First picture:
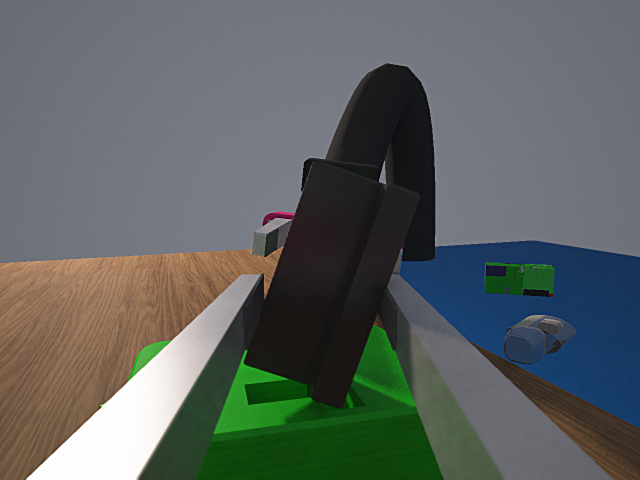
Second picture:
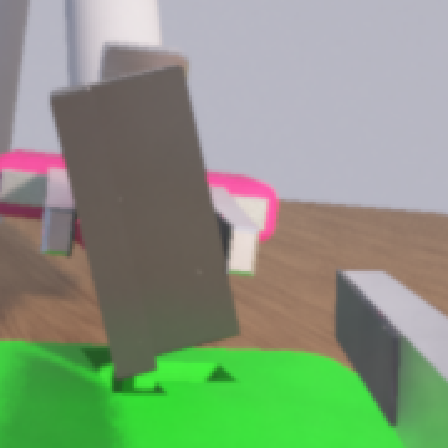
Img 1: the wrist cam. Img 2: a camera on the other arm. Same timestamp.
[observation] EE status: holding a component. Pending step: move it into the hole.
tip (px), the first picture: (291, 373)
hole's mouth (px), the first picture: (298, 388)
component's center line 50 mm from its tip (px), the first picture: (338, 241)
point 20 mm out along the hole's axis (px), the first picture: (298, 335)
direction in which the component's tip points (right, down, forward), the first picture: [-0.33, 0.94, 0.07]
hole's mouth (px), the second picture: (163, 371)
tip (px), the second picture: (175, 344)
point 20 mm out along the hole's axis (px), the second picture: (173, 298)
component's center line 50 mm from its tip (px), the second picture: (134, 167)
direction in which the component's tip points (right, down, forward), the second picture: [0.22, 0.96, 0.18]
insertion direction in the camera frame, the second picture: [-0.12, 0.99, 0.11]
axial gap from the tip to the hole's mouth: 7 mm
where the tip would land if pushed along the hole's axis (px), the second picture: (172, 368)
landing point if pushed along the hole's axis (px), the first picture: (291, 391)
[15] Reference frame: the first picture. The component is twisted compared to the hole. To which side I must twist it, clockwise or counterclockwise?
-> Counterclockwise
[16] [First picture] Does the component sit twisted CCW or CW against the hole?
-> It sits twisted 12° CW.
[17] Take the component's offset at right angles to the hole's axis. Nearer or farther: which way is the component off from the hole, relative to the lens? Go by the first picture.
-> Nearer
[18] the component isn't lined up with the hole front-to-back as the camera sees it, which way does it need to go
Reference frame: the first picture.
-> back, away from the camera
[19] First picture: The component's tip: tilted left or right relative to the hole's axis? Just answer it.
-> left
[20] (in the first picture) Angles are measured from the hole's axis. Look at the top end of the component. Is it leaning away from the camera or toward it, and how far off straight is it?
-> Away from the camera, 2 degrees
